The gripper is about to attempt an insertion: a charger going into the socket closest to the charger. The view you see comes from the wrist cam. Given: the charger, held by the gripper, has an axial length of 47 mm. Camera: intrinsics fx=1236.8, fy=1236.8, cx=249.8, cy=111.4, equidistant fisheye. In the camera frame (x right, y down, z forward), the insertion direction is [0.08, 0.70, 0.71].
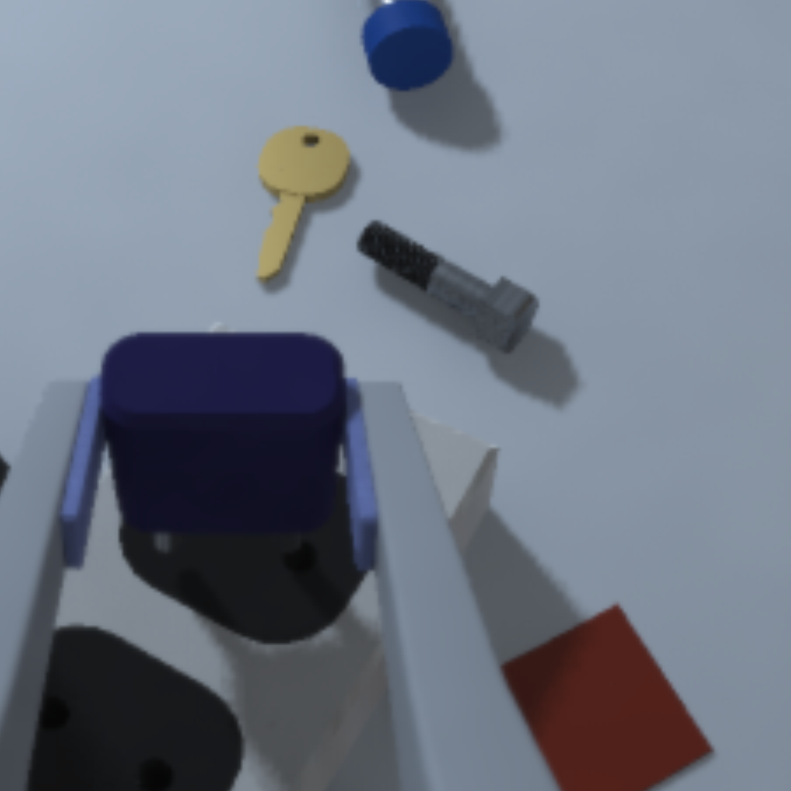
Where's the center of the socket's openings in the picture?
(248, 530)
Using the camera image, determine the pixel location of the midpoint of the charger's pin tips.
(227, 542)
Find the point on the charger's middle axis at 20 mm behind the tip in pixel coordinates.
(225, 478)
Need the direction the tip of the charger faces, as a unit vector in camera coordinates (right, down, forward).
[0.00, 0.74, 0.67]
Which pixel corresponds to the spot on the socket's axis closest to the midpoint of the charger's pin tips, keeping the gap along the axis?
(247, 522)
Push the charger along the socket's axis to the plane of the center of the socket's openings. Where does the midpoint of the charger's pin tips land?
(229, 550)
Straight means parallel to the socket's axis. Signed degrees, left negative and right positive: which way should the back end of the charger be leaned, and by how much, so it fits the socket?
-5°
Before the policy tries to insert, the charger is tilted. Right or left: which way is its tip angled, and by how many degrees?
Left, 5 degrees
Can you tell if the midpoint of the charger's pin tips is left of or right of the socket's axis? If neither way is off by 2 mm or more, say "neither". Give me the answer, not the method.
left
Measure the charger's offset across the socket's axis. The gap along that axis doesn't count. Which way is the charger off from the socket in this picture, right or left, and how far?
Left, 3.7 mm
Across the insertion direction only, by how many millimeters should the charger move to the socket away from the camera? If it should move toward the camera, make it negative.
+2.8 mm
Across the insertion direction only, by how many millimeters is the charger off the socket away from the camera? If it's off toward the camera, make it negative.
-2.8 mm
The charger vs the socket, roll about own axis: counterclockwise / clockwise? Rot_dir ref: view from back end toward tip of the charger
counterclockwise
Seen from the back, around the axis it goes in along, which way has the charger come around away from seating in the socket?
Counterclockwise
